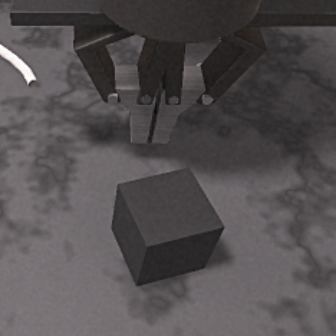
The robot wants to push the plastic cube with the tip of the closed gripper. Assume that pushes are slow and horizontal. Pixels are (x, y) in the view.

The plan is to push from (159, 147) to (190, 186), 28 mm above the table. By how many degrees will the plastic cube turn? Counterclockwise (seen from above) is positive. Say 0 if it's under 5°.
-28
